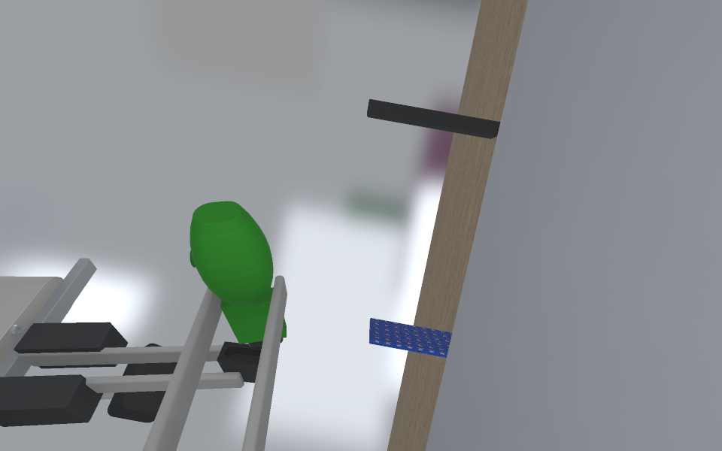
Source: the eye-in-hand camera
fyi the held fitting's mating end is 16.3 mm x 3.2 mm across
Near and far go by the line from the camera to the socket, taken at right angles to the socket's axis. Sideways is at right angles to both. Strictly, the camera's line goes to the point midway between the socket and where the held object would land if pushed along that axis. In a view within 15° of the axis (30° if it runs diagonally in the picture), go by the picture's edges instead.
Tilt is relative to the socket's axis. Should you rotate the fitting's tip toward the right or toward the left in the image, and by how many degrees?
Toward the left, 2°

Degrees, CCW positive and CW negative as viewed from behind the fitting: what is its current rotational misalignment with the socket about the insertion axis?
15°

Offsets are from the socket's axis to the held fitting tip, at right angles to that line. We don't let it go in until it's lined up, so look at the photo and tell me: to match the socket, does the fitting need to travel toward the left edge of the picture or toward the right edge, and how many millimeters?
Toward the left edge, 11 mm

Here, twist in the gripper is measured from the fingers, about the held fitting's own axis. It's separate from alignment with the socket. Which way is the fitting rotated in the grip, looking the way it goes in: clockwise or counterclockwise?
counterclockwise

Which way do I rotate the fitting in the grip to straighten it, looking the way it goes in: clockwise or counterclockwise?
clockwise

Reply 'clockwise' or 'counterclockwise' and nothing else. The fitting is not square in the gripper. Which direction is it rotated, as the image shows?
counterclockwise
